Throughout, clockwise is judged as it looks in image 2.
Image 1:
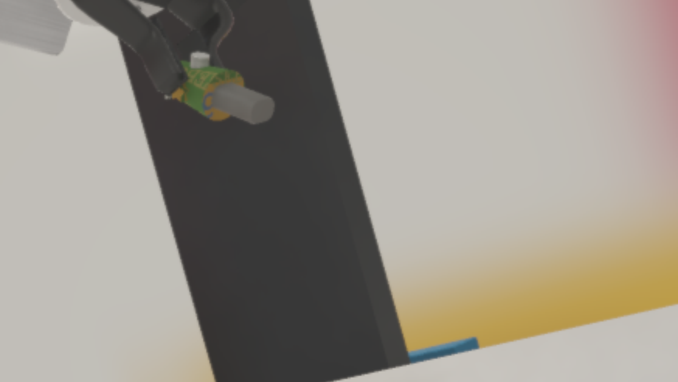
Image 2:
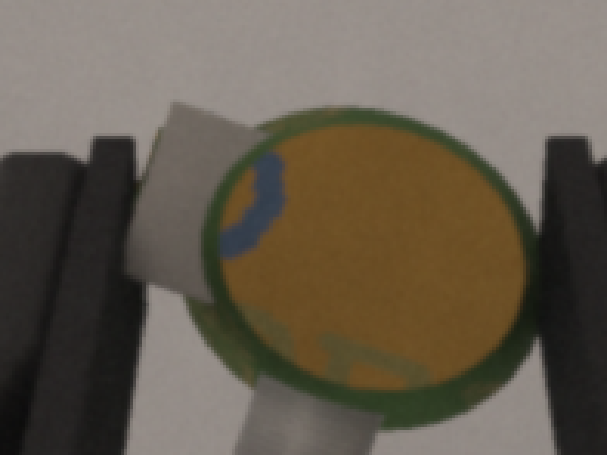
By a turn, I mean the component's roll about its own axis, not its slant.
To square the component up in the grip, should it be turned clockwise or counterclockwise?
Counterclockwise
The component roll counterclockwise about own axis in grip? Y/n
No
